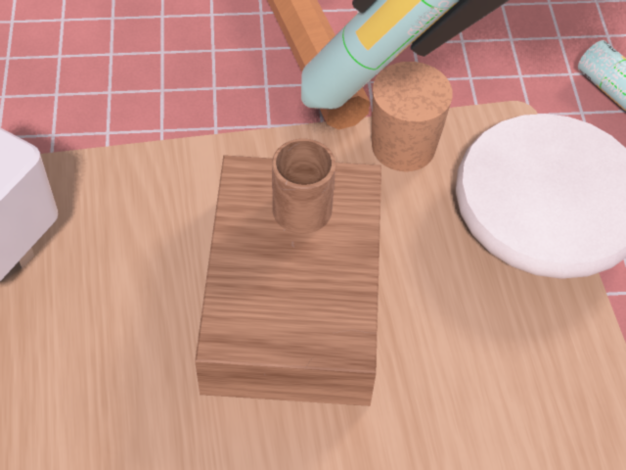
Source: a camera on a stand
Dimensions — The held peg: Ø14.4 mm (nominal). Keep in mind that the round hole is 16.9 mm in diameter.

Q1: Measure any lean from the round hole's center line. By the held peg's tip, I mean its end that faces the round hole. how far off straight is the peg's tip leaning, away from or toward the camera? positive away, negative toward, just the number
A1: +9°
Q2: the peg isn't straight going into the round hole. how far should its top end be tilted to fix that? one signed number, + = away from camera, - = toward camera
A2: +9°
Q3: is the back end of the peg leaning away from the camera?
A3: no
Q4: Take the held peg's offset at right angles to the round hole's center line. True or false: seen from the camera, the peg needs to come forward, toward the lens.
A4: False
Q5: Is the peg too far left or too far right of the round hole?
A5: right
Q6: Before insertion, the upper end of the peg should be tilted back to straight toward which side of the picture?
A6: Left
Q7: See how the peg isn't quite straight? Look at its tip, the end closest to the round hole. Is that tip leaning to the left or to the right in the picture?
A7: Left
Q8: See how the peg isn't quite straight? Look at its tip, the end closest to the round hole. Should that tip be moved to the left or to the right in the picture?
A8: Right
